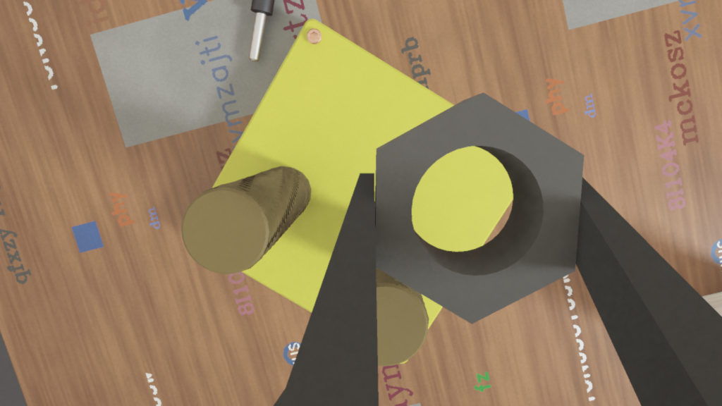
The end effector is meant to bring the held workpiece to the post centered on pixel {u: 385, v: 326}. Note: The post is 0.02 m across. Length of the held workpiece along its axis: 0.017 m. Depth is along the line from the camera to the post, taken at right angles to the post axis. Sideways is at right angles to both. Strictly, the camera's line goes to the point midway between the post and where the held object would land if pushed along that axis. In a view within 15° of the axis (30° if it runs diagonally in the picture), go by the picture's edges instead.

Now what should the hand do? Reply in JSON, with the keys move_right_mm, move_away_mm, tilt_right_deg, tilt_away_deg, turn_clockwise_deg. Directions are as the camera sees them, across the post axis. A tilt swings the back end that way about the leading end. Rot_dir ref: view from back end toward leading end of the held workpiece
{"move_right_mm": -23.3, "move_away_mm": 23.1, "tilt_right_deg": 0, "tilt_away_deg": 0, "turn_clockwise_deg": 0}
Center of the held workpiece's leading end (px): (458, 198)
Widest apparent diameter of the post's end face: 82 px
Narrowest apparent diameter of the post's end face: 78 px
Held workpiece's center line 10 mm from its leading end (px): (468, 205)
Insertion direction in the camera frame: [0.02, -0.13, 0.99]
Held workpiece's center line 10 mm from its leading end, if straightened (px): (468, 205)
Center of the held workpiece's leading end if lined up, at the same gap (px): (386, 346)
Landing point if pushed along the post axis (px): (449, 192)
